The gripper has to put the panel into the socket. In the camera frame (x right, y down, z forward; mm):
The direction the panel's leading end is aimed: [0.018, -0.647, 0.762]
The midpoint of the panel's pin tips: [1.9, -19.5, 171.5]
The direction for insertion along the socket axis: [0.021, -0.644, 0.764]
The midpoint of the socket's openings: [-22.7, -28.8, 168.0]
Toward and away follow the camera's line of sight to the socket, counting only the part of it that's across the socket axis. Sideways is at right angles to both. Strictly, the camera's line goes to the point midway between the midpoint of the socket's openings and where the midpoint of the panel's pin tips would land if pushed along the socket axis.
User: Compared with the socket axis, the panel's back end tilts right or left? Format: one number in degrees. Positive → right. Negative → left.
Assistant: 0
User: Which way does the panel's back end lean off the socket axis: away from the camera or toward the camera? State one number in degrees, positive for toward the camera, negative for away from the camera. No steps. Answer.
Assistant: 0
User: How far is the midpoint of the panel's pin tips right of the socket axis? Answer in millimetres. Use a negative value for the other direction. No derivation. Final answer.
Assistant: 25.7
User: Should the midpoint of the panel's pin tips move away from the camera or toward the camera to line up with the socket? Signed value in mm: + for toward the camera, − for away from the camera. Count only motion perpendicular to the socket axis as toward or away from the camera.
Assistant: 5.7
